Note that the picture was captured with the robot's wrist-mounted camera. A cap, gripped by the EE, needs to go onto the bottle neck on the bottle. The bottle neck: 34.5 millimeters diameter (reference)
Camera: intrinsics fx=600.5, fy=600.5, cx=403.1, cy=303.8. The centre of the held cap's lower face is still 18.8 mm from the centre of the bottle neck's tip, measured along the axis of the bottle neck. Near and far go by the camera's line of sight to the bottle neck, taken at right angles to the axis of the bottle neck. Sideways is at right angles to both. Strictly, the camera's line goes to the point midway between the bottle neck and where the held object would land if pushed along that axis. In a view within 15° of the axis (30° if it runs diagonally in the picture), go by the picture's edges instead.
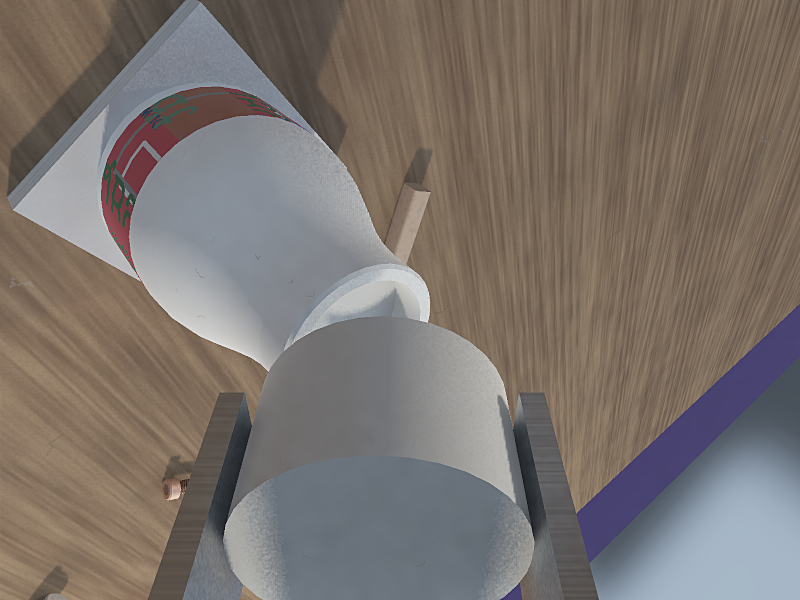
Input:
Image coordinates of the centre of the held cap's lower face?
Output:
(384, 411)
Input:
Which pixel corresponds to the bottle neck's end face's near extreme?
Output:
(323, 299)
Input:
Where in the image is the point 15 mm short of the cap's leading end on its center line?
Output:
(381, 488)
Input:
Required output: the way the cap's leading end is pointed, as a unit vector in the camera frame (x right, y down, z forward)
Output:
[0.00, -0.59, 0.81]
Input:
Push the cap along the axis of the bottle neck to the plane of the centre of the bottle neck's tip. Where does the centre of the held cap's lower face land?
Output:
(325, 347)
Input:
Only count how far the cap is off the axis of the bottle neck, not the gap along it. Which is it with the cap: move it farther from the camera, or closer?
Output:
Move it farther from the camera, 7 mm.
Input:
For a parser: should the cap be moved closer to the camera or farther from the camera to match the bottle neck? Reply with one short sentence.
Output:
It should be moved farther from the camera.
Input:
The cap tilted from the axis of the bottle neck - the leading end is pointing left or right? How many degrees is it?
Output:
right, 30°
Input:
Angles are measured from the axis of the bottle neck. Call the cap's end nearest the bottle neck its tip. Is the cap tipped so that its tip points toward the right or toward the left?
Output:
Its tip points toward the right.
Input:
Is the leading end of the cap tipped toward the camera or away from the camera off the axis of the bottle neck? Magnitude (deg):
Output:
away, 22°
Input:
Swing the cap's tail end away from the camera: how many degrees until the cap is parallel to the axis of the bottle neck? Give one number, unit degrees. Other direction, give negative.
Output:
22
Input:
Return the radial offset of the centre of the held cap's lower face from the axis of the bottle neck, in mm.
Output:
9 mm
